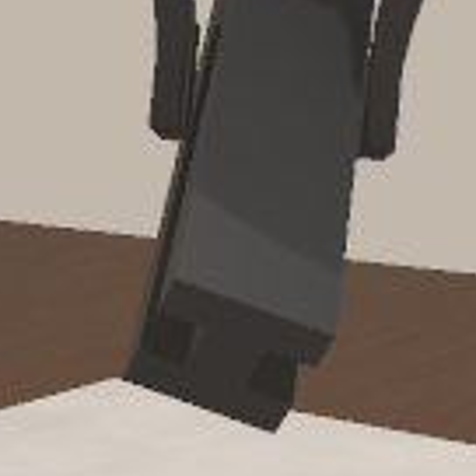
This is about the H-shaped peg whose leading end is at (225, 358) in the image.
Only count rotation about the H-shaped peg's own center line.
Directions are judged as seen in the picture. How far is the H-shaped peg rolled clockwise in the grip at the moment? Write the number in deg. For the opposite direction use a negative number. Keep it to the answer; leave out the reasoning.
19

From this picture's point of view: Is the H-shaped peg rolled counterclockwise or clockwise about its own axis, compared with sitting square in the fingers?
Clockwise

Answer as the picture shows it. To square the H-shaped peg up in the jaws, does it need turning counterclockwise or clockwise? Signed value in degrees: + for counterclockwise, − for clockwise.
19
